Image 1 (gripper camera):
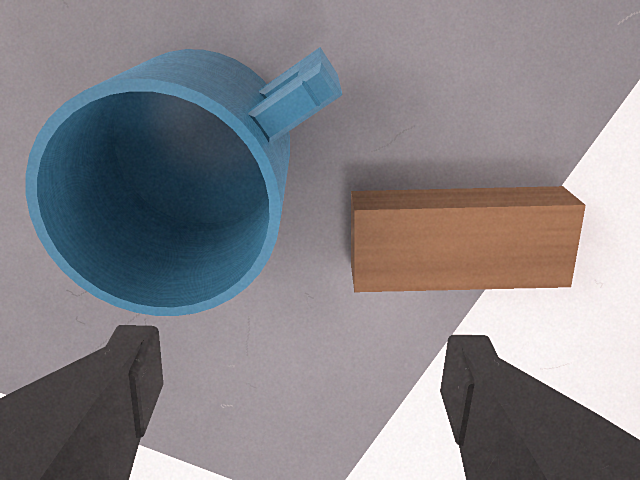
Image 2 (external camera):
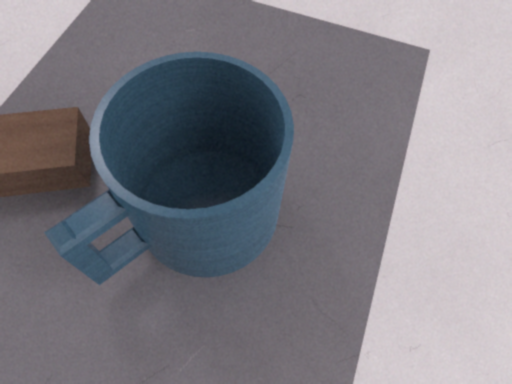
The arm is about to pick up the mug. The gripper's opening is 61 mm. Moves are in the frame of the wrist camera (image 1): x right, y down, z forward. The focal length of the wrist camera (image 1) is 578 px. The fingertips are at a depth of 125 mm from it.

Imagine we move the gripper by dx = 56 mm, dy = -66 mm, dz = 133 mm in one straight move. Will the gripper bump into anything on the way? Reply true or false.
true

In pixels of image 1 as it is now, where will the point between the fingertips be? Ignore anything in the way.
(436, 149)

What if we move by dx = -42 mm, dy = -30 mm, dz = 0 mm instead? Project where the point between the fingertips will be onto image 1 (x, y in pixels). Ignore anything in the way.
(109, 219)

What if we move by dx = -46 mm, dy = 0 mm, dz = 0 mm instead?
(92, 360)

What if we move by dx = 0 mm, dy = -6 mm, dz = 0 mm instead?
(303, 334)

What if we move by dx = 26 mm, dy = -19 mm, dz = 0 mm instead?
(424, 272)
